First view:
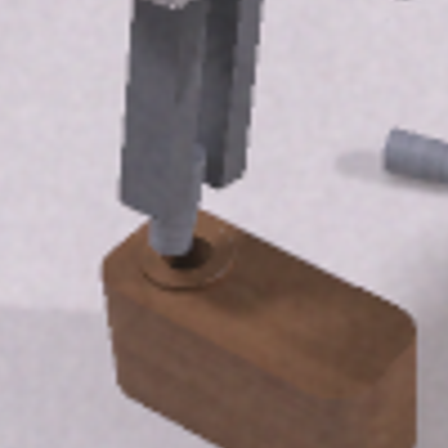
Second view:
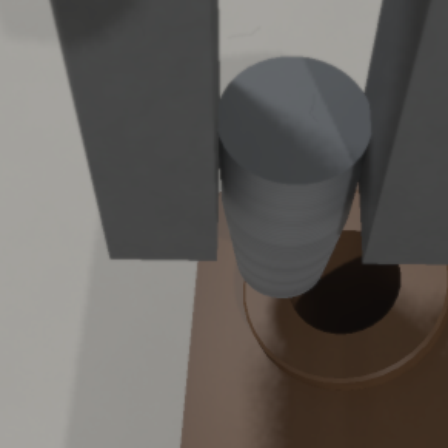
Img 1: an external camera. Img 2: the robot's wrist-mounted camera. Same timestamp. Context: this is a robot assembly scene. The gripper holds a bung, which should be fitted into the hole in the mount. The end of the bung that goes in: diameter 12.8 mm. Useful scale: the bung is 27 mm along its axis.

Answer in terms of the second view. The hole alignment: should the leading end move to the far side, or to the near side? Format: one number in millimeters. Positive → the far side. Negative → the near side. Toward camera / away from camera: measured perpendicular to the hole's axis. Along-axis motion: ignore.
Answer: -2.2

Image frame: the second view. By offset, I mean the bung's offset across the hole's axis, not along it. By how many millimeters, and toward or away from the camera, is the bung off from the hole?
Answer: 2.2 mm away from the camera.

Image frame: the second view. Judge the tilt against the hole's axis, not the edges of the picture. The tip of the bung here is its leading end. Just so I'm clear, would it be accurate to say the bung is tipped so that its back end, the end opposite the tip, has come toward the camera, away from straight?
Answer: Yes

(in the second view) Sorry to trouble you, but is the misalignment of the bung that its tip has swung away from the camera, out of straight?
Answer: Yes

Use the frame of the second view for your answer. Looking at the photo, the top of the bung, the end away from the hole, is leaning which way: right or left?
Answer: right

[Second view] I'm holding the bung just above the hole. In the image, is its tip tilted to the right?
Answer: No
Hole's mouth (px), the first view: (187, 253)
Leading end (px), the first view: (170, 245)
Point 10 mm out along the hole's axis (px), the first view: (184, 223)
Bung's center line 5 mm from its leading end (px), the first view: (171, 228)
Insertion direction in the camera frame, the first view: [0.01, 0.72, 0.69]
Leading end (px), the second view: (280, 257)
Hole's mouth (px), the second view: (343, 280)
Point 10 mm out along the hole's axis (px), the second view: (328, 241)
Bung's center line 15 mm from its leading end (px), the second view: (287, 187)
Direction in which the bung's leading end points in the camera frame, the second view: [-0.01, 0.50, 0.86]
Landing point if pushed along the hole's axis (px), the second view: (293, 284)
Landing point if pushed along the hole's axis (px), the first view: (172, 266)
